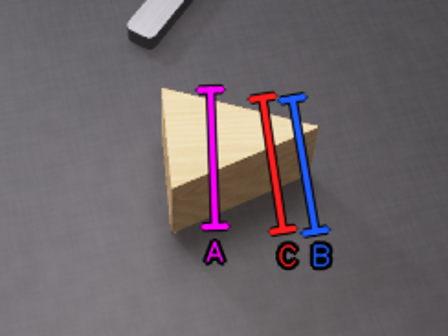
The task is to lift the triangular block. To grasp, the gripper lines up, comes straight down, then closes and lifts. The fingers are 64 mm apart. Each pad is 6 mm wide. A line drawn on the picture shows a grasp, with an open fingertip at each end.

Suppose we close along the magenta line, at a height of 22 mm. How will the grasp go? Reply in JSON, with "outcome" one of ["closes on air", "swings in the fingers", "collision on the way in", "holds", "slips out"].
{"outcome": "holds"}
